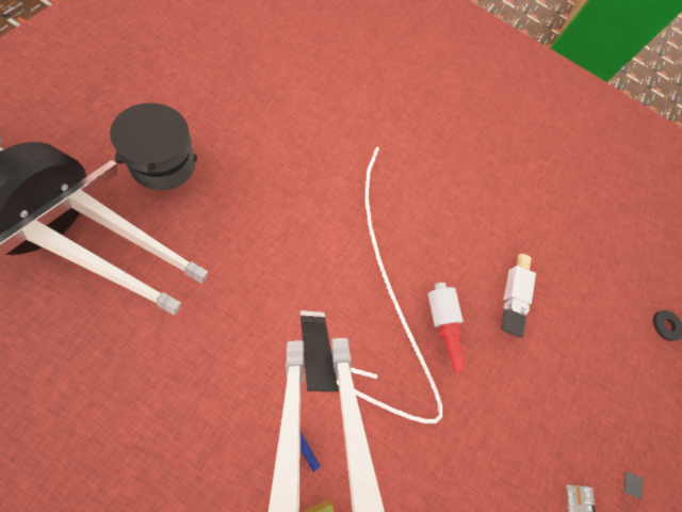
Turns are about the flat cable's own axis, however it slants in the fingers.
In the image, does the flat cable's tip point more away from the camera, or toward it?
Away
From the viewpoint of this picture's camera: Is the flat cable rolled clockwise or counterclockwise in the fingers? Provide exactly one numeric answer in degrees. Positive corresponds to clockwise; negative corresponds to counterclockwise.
11
